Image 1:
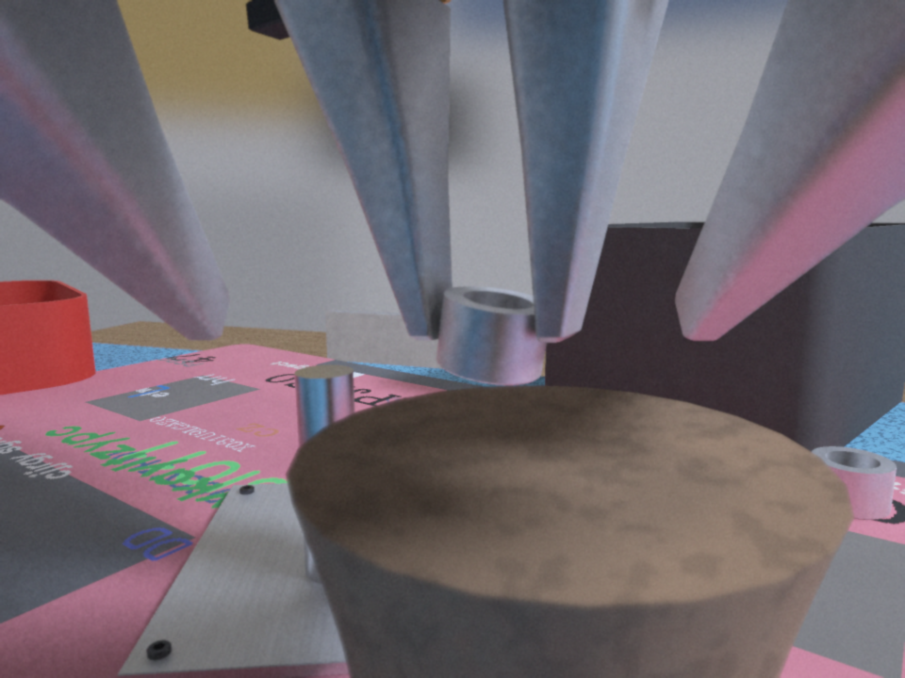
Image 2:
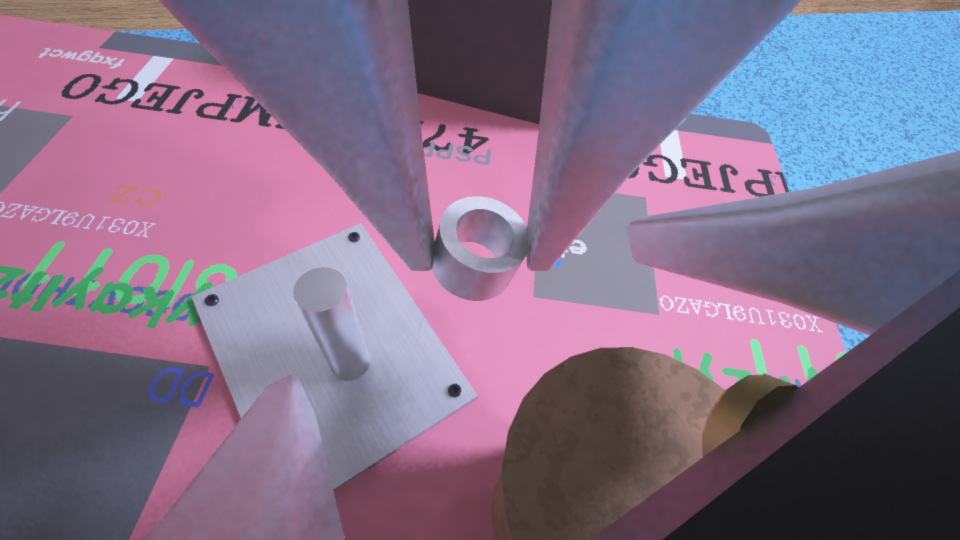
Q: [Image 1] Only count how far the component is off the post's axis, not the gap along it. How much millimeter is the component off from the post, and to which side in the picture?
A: 33.8 mm to the right

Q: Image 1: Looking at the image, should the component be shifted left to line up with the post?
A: Yes

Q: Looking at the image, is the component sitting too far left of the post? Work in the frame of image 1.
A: No

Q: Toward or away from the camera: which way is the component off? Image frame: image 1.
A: Toward the camera

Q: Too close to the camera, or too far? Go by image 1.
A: Too close.

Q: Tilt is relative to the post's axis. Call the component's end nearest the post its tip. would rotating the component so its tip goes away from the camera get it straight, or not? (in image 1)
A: no

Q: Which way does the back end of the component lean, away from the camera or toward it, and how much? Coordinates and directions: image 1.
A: Toward the camera, 6 degrees.

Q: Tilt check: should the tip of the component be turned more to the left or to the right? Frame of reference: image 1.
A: right

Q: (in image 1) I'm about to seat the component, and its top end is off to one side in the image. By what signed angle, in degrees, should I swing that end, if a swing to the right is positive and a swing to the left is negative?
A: -7°
